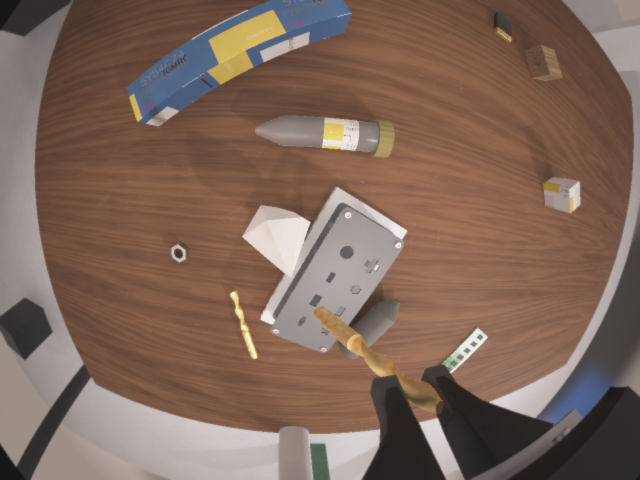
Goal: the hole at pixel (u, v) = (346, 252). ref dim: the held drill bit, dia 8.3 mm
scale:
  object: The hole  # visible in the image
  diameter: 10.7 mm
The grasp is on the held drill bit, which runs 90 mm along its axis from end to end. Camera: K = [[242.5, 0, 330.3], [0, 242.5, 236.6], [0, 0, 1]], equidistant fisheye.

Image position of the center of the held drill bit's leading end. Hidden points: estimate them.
(319, 312)
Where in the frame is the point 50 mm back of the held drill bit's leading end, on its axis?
(368, 353)
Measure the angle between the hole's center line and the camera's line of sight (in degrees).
23 deg
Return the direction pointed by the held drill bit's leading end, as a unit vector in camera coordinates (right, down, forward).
[-0.43, -0.08, 0.90]
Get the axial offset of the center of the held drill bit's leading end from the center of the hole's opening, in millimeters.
61.3 mm
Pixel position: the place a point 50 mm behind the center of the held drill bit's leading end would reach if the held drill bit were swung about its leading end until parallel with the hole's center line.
(329, 378)
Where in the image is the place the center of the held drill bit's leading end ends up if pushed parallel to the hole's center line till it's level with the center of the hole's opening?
(314, 268)
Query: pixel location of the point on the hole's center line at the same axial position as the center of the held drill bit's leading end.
(366, 290)
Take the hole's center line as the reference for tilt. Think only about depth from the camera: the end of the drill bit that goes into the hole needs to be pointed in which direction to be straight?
Toward the camera
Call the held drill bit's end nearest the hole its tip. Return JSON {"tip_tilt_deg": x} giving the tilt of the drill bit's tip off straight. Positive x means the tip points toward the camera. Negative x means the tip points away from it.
{"tip_tilt_deg": -6}
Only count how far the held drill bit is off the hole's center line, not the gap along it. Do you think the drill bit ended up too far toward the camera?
No
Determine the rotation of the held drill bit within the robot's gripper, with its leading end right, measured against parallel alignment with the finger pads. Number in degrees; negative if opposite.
-19
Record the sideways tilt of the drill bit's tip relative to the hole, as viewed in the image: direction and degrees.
Left, 21°
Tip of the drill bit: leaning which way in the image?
Left
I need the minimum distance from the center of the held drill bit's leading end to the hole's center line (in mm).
29.3 mm
